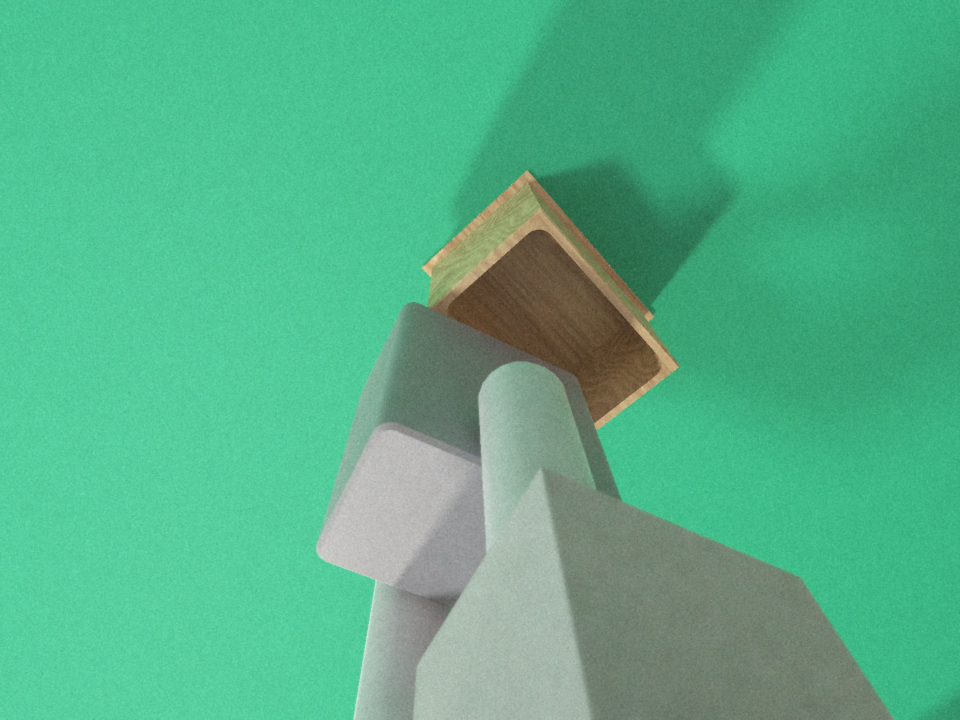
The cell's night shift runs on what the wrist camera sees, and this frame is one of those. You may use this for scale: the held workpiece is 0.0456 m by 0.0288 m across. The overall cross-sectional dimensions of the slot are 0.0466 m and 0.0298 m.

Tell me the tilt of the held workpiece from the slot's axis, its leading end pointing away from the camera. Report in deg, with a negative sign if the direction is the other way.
0

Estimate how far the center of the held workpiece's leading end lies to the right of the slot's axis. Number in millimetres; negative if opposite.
-22.1

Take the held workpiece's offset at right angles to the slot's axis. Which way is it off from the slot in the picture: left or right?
Left

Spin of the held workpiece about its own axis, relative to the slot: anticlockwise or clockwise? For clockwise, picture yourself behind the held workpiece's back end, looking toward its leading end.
anticlockwise

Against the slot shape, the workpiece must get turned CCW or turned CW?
CW

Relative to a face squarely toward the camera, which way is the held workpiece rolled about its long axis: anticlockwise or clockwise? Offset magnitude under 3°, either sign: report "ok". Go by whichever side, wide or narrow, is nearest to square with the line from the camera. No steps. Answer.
clockwise

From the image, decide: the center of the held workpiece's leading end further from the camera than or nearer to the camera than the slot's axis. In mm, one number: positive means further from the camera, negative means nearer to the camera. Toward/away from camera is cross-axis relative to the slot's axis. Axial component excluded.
8.5

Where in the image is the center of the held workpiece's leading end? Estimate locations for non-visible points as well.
(469, 388)

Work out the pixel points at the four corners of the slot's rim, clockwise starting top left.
(440, 311), (540, 222), (667, 366), (570, 441)

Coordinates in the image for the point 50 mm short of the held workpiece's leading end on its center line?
(473, 515)

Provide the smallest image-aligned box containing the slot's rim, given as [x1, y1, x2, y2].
[440, 222, 667, 441]

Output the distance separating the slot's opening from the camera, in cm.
16.1 cm

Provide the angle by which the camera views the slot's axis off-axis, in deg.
23°

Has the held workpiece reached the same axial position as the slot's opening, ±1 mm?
yes

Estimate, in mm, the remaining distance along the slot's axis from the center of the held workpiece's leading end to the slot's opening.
0.1 mm

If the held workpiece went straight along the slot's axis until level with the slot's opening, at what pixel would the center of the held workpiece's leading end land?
(469, 388)

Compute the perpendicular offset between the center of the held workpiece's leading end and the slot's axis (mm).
23.6 mm
